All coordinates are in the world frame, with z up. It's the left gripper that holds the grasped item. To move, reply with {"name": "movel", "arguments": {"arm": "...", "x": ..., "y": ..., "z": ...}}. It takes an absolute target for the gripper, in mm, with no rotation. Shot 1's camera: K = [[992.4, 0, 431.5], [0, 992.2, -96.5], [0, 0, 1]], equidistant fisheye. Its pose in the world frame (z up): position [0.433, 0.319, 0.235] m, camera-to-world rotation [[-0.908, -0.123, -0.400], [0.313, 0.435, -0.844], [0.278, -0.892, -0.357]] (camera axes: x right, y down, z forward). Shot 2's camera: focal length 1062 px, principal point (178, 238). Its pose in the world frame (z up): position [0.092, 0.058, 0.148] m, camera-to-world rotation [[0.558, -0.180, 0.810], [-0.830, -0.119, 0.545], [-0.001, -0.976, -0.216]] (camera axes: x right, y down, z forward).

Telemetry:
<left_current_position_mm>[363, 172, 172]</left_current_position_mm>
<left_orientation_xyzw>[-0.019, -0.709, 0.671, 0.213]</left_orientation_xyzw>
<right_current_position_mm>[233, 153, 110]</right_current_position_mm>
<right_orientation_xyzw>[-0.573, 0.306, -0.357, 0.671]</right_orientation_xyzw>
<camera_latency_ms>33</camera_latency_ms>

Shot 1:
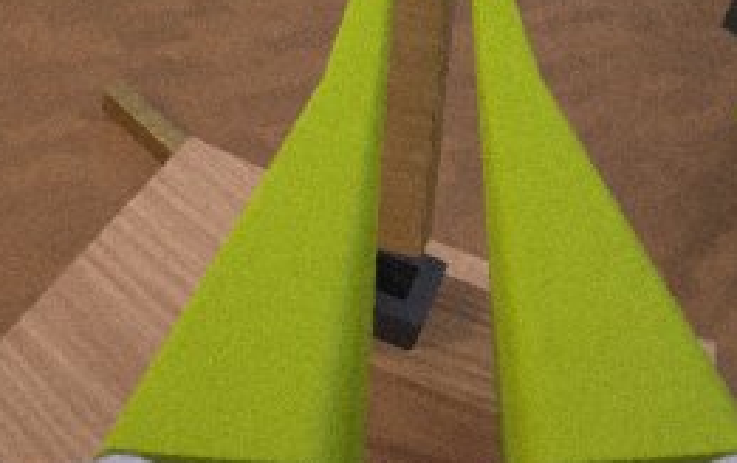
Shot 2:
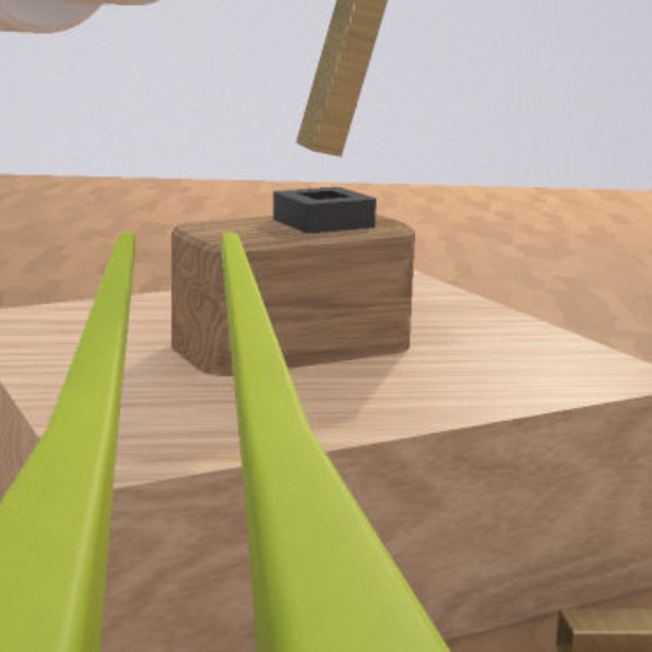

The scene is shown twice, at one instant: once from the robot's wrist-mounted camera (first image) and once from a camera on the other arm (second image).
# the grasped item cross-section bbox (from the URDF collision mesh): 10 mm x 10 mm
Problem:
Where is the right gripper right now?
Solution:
[233, 153, 110]
